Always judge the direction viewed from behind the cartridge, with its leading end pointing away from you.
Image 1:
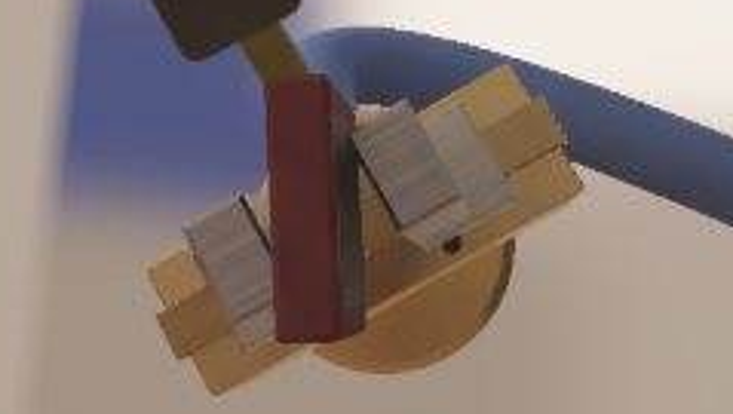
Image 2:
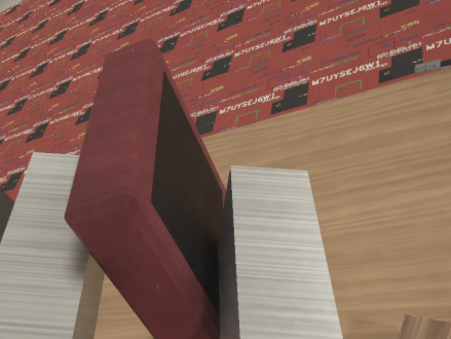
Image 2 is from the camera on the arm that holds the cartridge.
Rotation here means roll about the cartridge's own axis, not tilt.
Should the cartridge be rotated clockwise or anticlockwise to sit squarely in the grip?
Clockwise
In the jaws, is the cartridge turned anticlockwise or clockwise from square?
Anticlockwise
